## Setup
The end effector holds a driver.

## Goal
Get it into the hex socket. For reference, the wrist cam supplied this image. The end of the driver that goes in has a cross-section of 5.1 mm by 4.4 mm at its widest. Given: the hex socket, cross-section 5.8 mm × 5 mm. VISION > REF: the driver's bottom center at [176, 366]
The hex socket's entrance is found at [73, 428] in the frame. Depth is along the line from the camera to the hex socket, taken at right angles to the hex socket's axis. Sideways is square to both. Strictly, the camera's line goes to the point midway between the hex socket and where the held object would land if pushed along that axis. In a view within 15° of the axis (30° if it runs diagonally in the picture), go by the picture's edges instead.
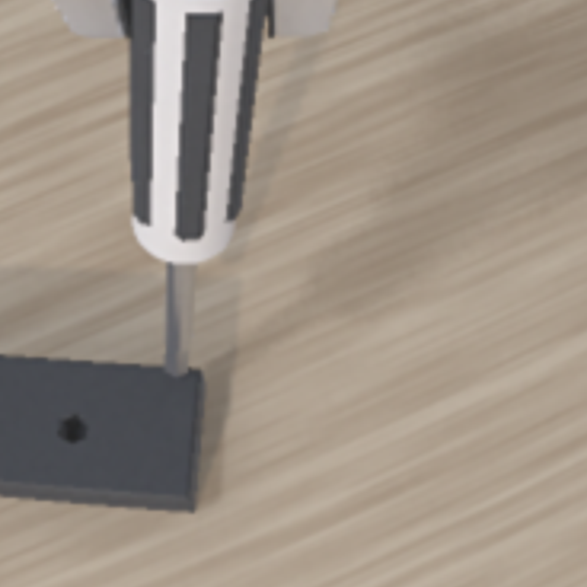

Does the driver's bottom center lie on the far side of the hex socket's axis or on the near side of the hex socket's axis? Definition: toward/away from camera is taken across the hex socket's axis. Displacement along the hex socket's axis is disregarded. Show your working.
Bottom at [176, 366], hex socket at [73, 428]
Gap along the axis ≈ 2.0 mm
Pushed straight in, it lands at [177, 369]
Its miss has a component of 6.7 px to the far side
Scale that way ≈ 5.02 px/mm
Offset = 6.7 / 5.02 = 1.3 mm
=> Far side
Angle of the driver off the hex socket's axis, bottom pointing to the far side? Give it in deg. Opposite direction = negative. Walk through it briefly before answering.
Bottom at [176, 366]
50 mm back along its center line: [184, 207]
If it were straight, that would be at [141, 257]
The difference has a component of 29.7 px to the far side
At about 6.03 px/mm, that's 29.7 / 6.03 = 4.9 mm
Its top leans asin(4.9 / 50) = 6° that way, so its bottom points to the near side
=> -6
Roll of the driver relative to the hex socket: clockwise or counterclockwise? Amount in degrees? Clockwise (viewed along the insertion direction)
Unclear from this view: probably between 22° clockwise and 7° counterclockwise. I'd look again from closer, or from another side.
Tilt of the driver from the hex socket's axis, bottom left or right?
Left
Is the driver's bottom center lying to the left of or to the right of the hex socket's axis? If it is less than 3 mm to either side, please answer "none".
Right
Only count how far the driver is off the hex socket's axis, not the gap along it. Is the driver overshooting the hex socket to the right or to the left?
right
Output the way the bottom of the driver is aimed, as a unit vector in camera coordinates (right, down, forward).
[-0.12, 0.59, 0.80]
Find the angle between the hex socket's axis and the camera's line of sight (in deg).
19
